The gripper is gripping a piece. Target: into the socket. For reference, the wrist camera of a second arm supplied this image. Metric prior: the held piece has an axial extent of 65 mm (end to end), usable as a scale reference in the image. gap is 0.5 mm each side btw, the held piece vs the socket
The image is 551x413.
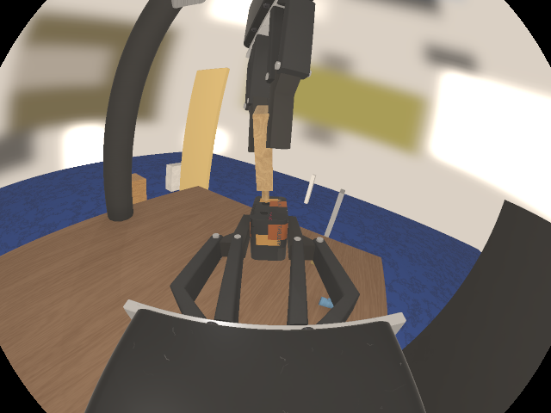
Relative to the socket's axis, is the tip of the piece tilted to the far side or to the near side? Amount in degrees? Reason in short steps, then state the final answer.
If it were straight, the piece would be seen about 72° from end-on
It's seen about 55° from end-on
Its tail end leans 72 - 55 = 17° to the near side, so its tip points to the far side
Final answer: 17° to the far side
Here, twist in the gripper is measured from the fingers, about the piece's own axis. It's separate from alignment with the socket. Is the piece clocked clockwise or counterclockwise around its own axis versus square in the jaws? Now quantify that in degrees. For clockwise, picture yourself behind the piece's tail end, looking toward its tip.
21° clockwise
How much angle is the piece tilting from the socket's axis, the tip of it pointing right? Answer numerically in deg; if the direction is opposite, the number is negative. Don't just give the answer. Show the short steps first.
Tip at [265, 192]
50 mm back along its center line: [264, 130]
If it were straight, that would be at [267, 128]
The difference has a component of 3.0 px left
At about 1.43 px/mm, that's 3.0 / 1.43 = 2.1 mm
Its tail end leans asin(2.1 / 50) = 2° that way, so its tip points right
Final answer: 2
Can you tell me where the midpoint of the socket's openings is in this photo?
[265, 207]
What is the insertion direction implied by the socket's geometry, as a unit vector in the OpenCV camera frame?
[-0.03, 0.92, 0.39]
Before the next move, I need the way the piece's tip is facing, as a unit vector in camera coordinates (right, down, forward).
[0.00, 0.78, 0.63]
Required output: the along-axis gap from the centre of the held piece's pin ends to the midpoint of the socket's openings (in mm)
13.8
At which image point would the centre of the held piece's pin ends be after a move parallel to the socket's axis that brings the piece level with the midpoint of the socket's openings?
[265, 207]
